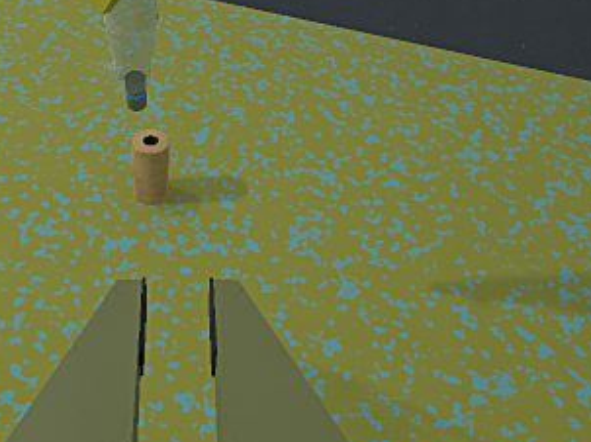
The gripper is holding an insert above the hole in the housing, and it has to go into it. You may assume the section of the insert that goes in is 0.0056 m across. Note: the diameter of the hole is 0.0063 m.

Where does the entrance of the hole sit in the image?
(150, 140)
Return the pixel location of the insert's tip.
(136, 104)
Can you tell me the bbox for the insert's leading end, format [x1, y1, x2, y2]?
[127, 98, 146, 111]
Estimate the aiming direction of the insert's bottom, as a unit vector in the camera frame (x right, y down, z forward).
[0.02, 0.62, 0.79]
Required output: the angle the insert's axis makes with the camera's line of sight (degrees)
48
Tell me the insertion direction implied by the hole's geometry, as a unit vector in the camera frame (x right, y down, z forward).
[-0.02, 0.68, 0.73]
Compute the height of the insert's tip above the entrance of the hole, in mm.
63.9
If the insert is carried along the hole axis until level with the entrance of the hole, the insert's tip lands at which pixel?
(138, 249)
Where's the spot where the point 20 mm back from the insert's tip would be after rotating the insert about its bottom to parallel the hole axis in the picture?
(136, 42)
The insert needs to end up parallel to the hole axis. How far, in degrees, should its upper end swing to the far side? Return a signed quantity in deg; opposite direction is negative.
5
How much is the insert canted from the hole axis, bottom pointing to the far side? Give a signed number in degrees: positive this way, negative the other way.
5
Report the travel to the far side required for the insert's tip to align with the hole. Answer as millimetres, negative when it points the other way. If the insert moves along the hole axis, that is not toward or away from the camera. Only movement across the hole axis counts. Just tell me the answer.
59.2
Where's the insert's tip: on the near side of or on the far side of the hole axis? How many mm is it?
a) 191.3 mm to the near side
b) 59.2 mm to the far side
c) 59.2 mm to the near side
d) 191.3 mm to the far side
c
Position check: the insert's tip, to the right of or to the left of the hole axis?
Left
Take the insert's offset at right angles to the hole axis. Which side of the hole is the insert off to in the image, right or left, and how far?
Left, 4.7 mm
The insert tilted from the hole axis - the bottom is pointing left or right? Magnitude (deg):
2 degrees right
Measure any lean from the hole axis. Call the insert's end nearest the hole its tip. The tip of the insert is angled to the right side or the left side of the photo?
It is angled to the right side.
